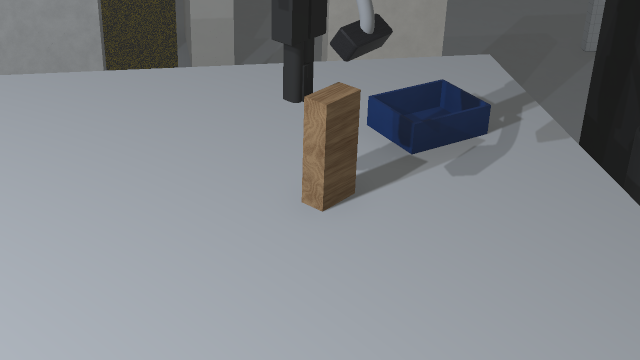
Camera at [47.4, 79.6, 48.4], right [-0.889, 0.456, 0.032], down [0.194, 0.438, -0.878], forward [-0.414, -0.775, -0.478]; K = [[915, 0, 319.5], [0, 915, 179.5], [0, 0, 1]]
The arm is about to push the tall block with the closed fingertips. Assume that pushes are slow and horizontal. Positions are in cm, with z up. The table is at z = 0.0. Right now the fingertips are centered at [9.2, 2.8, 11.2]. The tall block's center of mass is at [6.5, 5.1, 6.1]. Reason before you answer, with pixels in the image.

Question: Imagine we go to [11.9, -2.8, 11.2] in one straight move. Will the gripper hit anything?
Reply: Path of the gripper's tip: [297, 97] to [251, 81]
Height above the table: 11.2 cm to 11.2 cm
Nothing is in the way.
Answer: No
